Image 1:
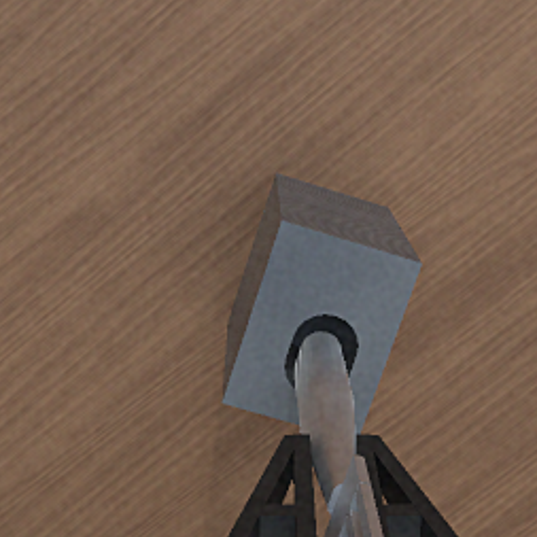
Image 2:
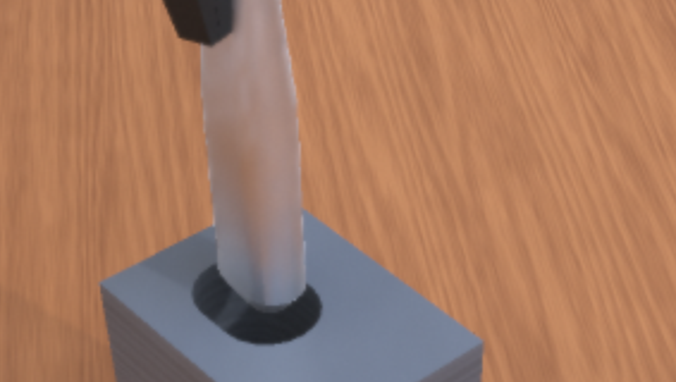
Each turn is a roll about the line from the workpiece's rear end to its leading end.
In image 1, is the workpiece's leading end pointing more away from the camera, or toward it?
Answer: Away
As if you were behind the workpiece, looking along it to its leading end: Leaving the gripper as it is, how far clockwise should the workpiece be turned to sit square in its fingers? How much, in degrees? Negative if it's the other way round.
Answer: -18
